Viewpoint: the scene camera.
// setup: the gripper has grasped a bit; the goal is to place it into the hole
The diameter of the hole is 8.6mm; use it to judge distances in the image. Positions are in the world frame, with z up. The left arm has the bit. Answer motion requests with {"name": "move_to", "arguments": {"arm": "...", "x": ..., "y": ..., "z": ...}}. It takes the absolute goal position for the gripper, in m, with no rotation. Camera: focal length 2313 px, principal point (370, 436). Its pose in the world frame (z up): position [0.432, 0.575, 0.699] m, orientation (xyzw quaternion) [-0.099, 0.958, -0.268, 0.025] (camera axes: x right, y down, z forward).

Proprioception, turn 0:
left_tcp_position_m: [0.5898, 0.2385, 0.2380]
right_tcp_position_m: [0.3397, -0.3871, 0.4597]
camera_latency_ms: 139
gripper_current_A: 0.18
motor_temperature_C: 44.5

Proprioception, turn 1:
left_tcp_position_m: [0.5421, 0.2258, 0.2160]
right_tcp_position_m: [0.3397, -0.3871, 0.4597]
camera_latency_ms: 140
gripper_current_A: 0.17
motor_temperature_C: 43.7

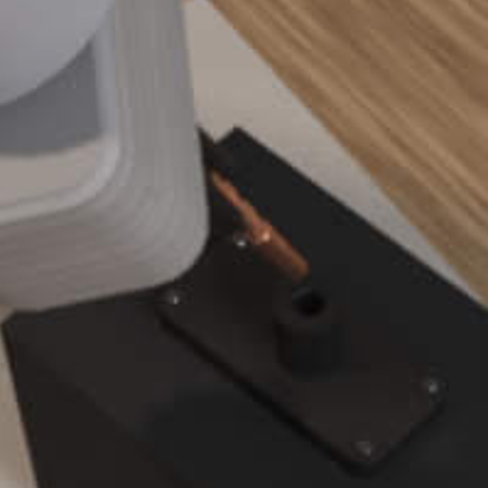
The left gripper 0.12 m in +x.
{"name": "move_to", "arguments": {"arm": "left", "x": 0.6621, "y": 0.2258, "z": 0.2160}}
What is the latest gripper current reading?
0.17 A
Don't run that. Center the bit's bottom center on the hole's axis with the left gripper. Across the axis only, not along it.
{"name": "move_to", "arguments": {"arm": "left", "x": 0.5369, "y": 0.2328, "z": 0.2160}}
